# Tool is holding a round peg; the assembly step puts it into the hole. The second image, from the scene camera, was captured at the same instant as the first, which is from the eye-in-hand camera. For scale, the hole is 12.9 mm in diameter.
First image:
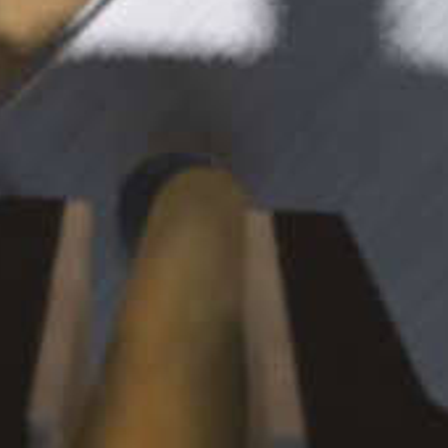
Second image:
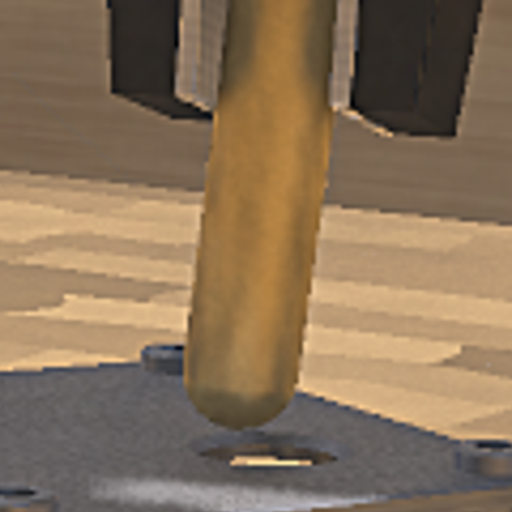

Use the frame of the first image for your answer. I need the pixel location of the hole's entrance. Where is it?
(177, 221)

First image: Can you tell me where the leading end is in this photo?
(206, 208)

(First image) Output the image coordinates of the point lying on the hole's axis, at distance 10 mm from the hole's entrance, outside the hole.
(178, 268)

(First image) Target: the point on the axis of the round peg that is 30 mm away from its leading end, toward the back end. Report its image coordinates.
(177, 362)

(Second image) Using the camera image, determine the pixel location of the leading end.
(233, 426)

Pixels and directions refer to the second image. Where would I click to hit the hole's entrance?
(269, 448)

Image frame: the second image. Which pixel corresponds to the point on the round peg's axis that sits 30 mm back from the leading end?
(278, 87)

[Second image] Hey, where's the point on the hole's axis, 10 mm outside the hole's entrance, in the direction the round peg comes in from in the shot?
(274, 336)

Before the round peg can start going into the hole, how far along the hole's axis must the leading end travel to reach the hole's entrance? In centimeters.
0.21 cm

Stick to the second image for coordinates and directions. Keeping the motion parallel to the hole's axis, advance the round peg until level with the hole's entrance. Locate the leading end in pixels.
(232, 450)

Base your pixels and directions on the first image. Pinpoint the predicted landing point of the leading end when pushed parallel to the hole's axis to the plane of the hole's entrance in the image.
(206, 199)

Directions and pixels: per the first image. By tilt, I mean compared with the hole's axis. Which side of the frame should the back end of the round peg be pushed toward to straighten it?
Right

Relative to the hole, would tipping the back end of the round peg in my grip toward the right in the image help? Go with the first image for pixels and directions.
Yes

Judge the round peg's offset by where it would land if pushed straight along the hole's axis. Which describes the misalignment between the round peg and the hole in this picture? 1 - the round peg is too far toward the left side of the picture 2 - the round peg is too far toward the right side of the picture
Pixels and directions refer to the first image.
2

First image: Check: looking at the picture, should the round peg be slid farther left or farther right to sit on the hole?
Farther left

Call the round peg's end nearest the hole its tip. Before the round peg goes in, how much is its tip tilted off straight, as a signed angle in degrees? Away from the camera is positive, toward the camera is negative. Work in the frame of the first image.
+3°

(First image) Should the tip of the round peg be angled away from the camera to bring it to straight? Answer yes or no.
no

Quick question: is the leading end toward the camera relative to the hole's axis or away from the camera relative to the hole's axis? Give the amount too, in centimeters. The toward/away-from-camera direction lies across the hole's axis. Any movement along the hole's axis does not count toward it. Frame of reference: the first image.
Toward, 0.21 cm
